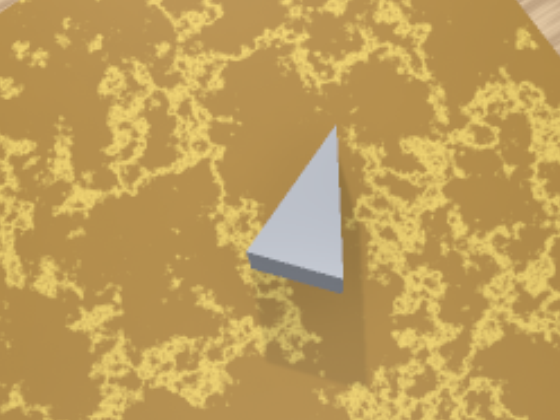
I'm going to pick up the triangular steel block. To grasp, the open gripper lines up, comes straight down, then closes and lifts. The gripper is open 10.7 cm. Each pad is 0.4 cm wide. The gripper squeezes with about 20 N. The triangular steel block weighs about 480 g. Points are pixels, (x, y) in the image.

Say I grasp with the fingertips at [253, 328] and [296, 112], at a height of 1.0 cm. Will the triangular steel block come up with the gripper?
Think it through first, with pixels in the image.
Way in: clear.
The fingers overlap it by 2.9 cm from their tips.
They meet a corner or a slope.
That's too steep for friction to hold.
Answer: No.
